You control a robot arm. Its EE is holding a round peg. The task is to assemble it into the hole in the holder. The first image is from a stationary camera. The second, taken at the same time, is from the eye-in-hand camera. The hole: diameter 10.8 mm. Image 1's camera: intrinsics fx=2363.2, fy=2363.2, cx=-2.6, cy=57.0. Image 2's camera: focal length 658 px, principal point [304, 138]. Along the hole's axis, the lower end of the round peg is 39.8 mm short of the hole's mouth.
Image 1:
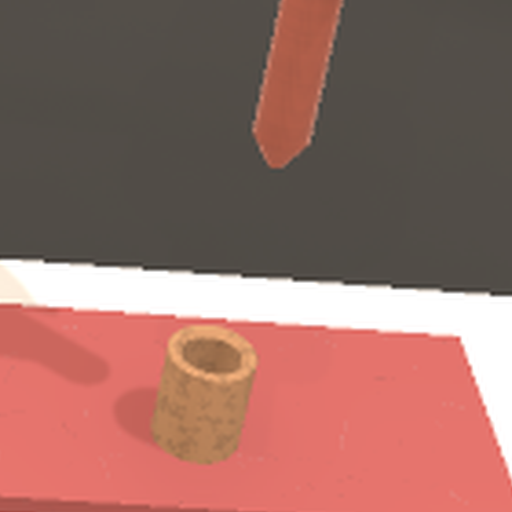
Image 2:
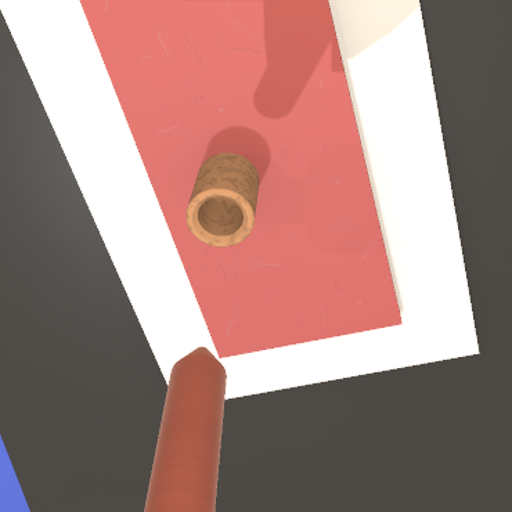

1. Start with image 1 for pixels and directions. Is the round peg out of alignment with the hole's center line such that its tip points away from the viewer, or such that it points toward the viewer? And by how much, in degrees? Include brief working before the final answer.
If it were straight, the round peg would be seen about 59° from end-on
It's seen about 61° from end-on
Its tail end leans 61 - 59 = 2° away from the viewer, so its tip points toward the viewer
So: 2° toward
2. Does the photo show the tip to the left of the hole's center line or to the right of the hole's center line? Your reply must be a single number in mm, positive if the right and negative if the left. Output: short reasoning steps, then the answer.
Tip at [274, 165], hole at [213, 351]
Gap along the axis ≈ 39.8 mm
Pushed straight in, it lands at [232, 351]
Its miss has a component of 18.8 px to the right
Scale that way ≈ 5.67 px/mm
Offset = 18.8 / 5.67 = 3.3 mm
So: 3.3
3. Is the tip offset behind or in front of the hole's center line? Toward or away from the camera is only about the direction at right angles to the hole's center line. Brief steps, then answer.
Image 1: tip at [274, 165], hole at [213, 351]
Image 2: tip at [202, 352], hole at [219, 219]
Let g be the gap along the axis, d the offset away from image 1's camera, and s the offset to the right in image 1
s ≈ 3.3 mm
In image 1 it looks 32.9 mm out along the axis: 0.81 g + 0.59 d = 32.9
In image 2 it looks 2.0 mm across the axis (right is positive): 0.98 d + 0.2 s = 2.0
Solving: g = 39.6 mm, d = 1.4 mm
So: Behind
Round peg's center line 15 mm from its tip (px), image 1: [292, 88]
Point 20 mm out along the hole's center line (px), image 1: [233, 259]
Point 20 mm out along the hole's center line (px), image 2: [208, 271]
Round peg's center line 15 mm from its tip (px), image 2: [192, 418]
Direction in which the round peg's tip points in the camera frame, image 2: [-0.04, -0.42, 0.91]
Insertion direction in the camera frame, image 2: [0.00, -0.42, 0.91]
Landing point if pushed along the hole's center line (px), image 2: [225, 231]
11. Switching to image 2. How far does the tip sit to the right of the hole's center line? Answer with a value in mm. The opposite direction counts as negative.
1.9
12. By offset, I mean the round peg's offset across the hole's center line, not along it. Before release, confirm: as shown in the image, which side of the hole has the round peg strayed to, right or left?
Right
